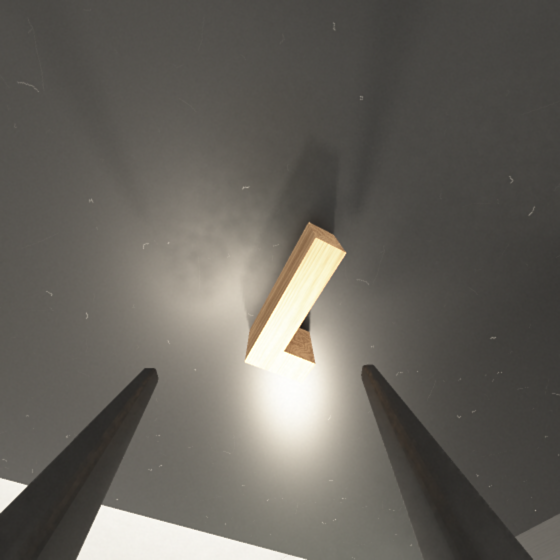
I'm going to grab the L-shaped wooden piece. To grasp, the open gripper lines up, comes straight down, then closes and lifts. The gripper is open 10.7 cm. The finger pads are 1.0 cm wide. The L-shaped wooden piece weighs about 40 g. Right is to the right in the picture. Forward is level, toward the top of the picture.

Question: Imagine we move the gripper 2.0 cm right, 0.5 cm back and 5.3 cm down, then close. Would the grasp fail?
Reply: No
